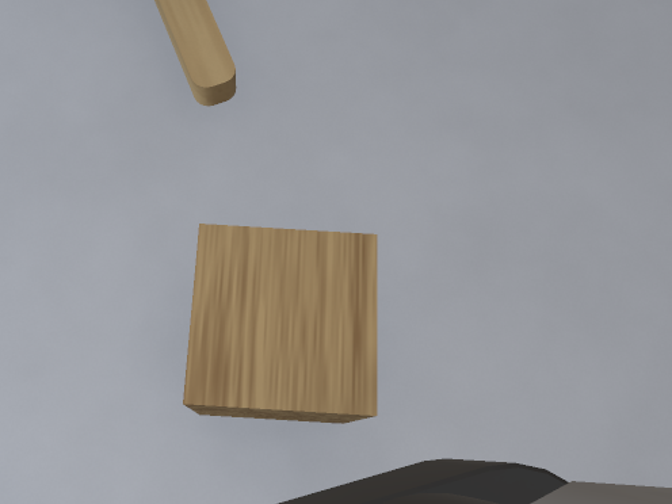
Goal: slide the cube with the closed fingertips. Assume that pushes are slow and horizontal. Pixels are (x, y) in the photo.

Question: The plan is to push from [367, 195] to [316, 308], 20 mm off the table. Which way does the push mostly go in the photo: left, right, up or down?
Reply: down

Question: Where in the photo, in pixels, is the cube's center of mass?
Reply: [278, 334]

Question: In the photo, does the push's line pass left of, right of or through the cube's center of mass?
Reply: Right of it

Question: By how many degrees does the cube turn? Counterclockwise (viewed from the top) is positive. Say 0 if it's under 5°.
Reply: -11
